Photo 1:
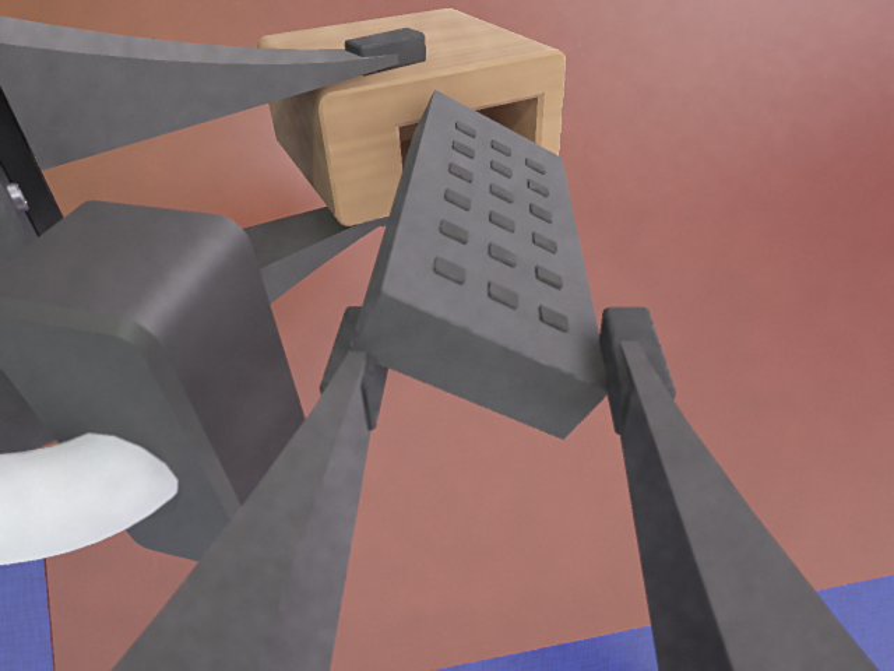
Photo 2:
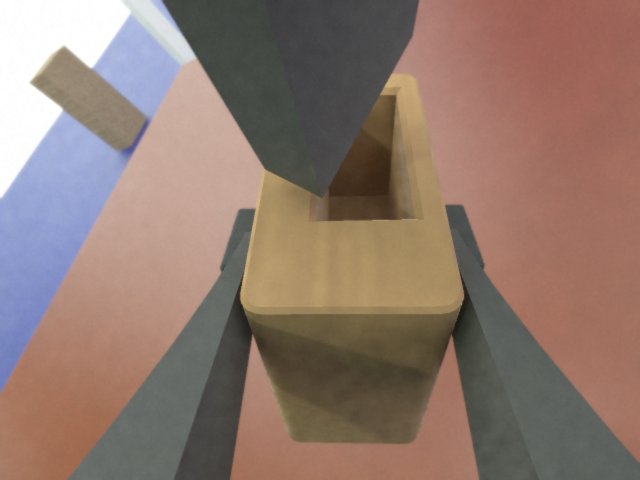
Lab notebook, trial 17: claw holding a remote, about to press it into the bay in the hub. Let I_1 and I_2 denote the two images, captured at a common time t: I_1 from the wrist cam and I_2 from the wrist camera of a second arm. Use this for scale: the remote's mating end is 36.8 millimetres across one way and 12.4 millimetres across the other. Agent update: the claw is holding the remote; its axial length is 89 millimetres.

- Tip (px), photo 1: [488, 145]
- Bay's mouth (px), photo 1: [473, 145]
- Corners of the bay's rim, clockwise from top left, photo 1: [400, 128], [540, 98], [536, 160], [406, 193]
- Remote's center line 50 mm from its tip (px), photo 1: [485, 240]
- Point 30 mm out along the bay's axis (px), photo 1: [532, 186]
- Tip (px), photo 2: [339, 102]
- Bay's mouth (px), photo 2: [362, 144]
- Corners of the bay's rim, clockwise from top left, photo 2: [322, 92], [396, 89], [415, 214], [316, 216]
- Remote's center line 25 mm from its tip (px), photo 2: [331, 12]
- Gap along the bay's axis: 11.4 mm
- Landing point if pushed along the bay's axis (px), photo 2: [341, 150]
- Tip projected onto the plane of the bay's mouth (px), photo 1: [467, 131]
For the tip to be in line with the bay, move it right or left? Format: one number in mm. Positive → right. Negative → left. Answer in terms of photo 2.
4.4
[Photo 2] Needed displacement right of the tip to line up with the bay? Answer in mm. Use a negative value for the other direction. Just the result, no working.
4.4
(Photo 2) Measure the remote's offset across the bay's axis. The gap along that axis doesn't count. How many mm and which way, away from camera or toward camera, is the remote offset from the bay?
1.9 mm toward the camera.
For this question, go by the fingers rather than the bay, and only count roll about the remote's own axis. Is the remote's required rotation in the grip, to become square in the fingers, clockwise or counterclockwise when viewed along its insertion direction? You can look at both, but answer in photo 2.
Counterclockwise
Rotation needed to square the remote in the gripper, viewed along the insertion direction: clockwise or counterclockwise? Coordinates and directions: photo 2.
Counterclockwise
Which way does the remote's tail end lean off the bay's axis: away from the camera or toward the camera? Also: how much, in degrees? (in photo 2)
Toward, 30°
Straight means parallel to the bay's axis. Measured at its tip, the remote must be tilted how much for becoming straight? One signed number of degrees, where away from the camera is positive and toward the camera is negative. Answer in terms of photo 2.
-30°
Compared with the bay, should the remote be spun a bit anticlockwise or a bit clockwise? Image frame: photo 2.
anticlockwise
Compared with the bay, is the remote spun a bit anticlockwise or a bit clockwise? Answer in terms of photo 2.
clockwise
